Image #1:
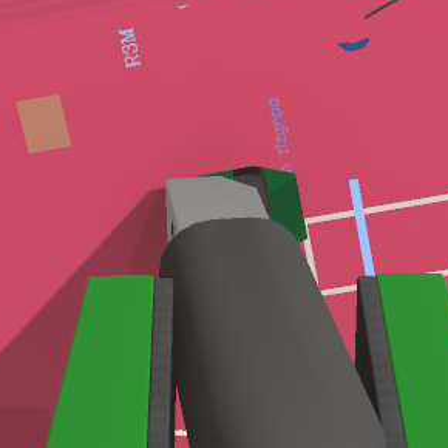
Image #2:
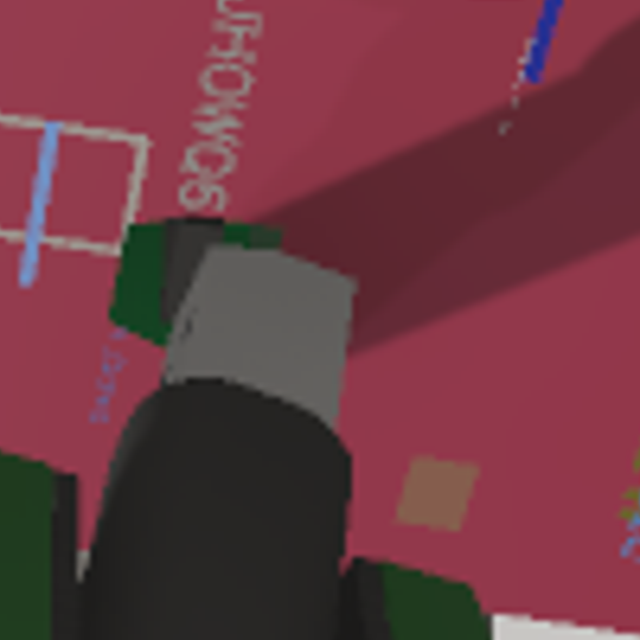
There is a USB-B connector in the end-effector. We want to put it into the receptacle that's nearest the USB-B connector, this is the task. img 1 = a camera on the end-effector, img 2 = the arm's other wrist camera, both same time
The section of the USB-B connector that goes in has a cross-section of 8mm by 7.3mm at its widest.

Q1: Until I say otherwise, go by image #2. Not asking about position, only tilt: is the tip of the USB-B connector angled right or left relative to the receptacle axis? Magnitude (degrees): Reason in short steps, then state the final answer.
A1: Tip at (258, 308)
20 mm back along its center line: (208, 586)
If it were straight, that would be at (266, 577)
The difference has a component of 58.1 px left
At about 22.87 px/mm, that's 58.1 / 22.87 = 2.5 mm
Its tail end leans asin(2.5 / 20) = 7° that way, so its tip points right
Answer: right, 7°
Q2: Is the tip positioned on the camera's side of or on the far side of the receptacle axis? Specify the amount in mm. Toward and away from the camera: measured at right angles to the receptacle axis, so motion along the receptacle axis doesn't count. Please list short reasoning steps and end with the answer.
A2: Image #2: tip at (258, 308), receptacle at (192, 285)
Image #1: tip at (211, 221), receptacle at (254, 214)
Let g be the gap along the axis, d the offset away from image #2's camera, and s the offset to the right in image #2
s ≈ 3.3 mm
In image #2 it looks 1.1 mm out along the axis: 0.58 g + 0.82 d - 0.02 s = 1.1
In image #1 it looks 0.3 mm out along the axis: 0.44 g - 0.86 d + 0.25 s = 0.3
Solving: g = 0.7 mm, d = 1.0 mm
Answer: far side, 1.0 mm
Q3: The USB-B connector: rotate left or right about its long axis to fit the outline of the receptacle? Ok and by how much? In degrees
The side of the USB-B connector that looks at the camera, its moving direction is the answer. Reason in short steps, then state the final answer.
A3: Across its tip, its midline runs from (191, 283) to (326, 333)
Matched to the receptacle, that would run from (188, 292) to (329, 324)
So it's rolled about 10° right
Answer: left, 10°
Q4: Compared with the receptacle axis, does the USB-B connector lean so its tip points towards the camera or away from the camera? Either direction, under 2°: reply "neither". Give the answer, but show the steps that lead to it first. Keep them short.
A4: If it were straight, the USB-B connector would be seen about 36° from end-on
It's seen about 39° from end-on
Its tail end leans 39 - 36 = 3° away from the camera, so its tip points towards the camera
Answer: towards
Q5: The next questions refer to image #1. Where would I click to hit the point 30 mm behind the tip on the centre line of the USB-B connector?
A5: (269, 399)
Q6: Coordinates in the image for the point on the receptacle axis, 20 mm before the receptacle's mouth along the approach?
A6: (266, 342)
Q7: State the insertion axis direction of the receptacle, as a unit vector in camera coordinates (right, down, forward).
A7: [0.04, -0.34, 0.94]
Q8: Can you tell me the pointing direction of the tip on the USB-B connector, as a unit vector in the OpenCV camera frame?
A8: [-0.07, -0.26, 0.96]
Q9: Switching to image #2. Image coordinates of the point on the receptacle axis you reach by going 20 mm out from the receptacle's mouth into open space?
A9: (189, 548)
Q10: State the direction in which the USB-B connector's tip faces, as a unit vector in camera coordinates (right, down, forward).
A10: [0.21, -0.56, 0.81]
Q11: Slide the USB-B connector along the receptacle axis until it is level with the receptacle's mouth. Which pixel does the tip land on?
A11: (258, 300)
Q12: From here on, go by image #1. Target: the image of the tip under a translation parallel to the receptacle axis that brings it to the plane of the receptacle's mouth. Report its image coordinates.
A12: (211, 217)
